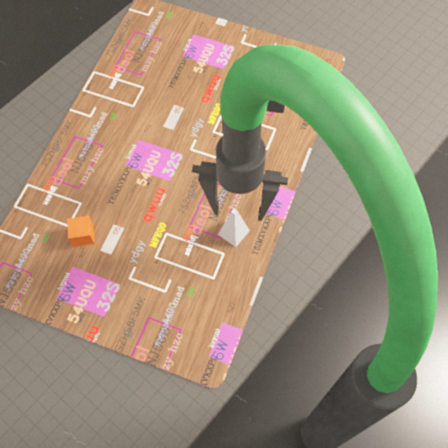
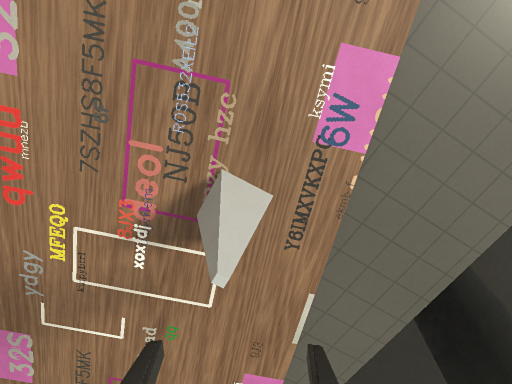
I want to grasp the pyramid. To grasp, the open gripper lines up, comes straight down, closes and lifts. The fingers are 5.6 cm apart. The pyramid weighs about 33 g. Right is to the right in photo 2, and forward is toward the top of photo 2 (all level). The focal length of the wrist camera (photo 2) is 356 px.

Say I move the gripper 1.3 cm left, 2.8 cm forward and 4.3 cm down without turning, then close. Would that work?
No

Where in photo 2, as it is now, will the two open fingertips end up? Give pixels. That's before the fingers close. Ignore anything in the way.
(154, 230) and (273, 232)

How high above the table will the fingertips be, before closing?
5.2 cm

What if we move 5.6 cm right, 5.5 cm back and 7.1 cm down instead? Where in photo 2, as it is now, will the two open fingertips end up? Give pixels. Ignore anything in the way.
(290, 323) and (379, 325)

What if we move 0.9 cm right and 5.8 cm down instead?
(208, 261) and (312, 264)

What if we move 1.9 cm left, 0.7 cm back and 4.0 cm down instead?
(148, 293) and (260, 296)

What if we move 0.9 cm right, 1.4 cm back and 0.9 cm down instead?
(194, 353) and (325, 357)

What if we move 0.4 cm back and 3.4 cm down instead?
(182, 297) and (298, 300)

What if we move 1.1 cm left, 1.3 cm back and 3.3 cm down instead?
(162, 313) and (276, 316)

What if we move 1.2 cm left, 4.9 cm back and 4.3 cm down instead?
(171, 349) and (271, 352)

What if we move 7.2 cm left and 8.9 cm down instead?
(86, 231) and (175, 232)
